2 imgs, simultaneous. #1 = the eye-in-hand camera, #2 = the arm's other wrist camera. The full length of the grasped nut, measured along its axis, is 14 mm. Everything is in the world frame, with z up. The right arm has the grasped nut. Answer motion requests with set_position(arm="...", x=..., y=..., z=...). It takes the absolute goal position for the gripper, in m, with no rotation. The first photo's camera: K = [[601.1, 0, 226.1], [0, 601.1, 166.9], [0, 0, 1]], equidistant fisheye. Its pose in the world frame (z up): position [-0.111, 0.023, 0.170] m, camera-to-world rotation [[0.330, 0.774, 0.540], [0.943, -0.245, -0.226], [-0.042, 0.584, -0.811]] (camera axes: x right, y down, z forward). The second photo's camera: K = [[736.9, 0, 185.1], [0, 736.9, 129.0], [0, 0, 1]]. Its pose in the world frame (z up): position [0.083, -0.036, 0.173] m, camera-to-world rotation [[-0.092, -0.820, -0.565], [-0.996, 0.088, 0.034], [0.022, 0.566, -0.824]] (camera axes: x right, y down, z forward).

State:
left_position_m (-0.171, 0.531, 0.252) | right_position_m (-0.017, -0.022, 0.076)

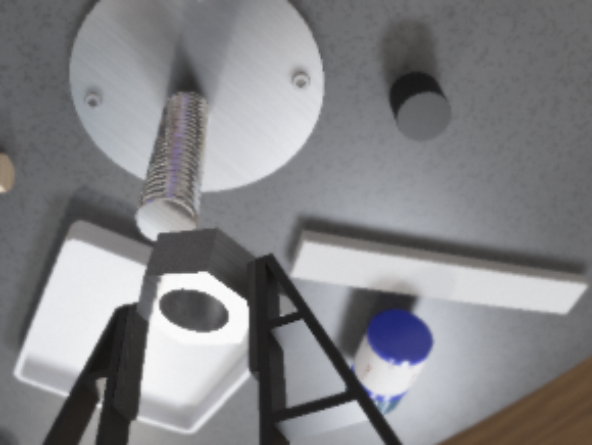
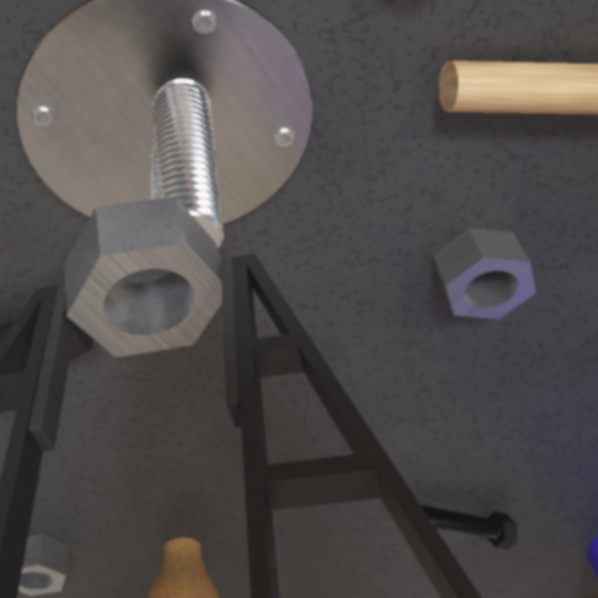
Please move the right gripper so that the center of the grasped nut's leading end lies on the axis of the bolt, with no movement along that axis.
set_position(arm="right", x=-0.025, y=-0.030, z=0.076)
